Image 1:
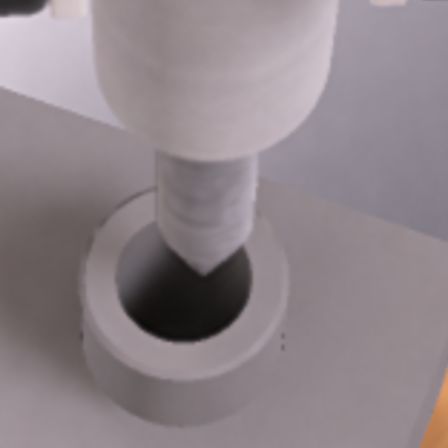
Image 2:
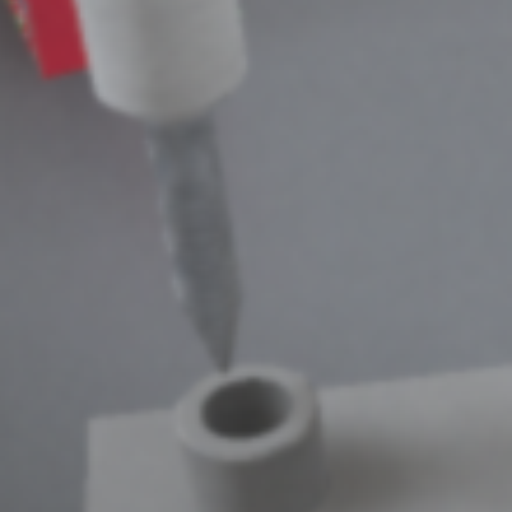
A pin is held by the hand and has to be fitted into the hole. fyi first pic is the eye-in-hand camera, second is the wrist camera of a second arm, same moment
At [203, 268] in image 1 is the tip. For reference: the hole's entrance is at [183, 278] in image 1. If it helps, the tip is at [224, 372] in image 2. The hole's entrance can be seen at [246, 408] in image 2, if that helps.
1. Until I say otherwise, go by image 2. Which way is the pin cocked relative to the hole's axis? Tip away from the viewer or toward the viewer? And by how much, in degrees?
0°
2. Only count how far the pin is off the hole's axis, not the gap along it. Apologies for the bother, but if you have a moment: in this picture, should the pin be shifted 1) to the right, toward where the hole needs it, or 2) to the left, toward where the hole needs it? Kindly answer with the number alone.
1
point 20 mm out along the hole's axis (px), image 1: [186, 144]
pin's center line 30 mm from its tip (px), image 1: [211, 47]
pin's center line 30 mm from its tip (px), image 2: [169, 69]
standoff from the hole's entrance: 3.9 mm
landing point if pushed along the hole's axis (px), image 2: [231, 407]
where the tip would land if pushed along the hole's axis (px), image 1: [202, 291]
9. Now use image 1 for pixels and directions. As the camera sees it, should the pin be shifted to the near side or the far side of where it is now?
the far side
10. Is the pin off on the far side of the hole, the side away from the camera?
No
